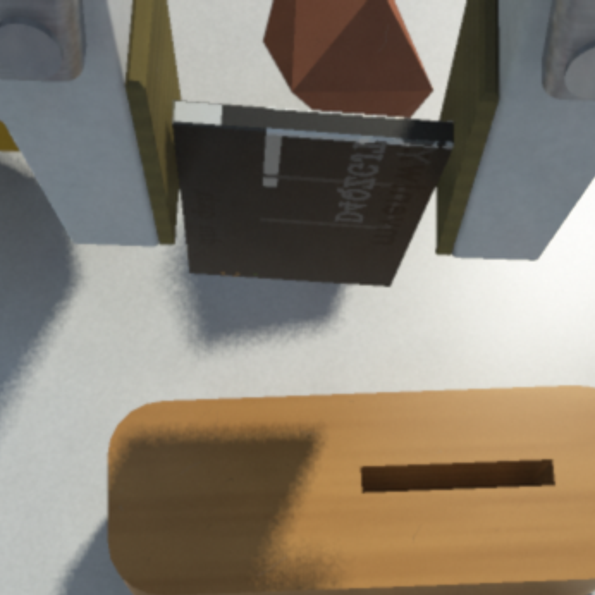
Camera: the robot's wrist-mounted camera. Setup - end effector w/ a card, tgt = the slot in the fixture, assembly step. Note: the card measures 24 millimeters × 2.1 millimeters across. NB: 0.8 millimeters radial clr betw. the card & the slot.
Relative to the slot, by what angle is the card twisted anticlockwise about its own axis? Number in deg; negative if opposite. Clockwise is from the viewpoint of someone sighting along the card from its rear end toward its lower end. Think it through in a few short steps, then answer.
Across its lower end, its midline runs from (190, 265) to (390, 279)
Matched to the slot, that would run from (190, 273) to (390, 270)
So it's rolled about 5° clockwise
Answer: -5

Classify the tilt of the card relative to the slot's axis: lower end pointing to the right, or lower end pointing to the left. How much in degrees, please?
Left, 5 deg

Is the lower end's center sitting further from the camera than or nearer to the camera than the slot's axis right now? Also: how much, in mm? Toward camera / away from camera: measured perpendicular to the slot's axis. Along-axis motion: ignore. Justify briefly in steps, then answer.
Lower end at (290, 272), slot at (457, 476)
Gap along the axis ≈ 16.2 mm
Pushed straight in, it lands at (289, 339)
Its miss has a component of 97.8 px further from the camera
Scale that way ≈ 6.93 px/mm
Offset = 97.8 / 6.93 = 14.1 mm
Answer: Further, 14.1 mm

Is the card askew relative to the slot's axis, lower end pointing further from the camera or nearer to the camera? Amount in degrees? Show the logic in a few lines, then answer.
If it were straight, the card would be seen about 32° from end-on
It's seen about 22° from end-on
Its rear end leans 32 - 22 = 10° nearer to the camera, so its lower end points further from the camera
Answer: Further, 10 deg

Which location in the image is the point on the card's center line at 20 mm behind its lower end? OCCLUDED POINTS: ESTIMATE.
(303, 190)

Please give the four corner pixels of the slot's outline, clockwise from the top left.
(360, 466), (552, 459), (555, 485), (361, 493)

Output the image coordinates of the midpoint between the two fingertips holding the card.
(307, 187)

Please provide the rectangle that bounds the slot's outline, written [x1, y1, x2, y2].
[360, 459, 555, 493]

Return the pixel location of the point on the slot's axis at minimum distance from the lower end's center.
(484, 426)

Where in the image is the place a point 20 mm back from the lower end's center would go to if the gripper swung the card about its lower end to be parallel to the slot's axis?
(292, 155)

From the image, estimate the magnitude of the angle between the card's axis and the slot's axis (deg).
11 deg
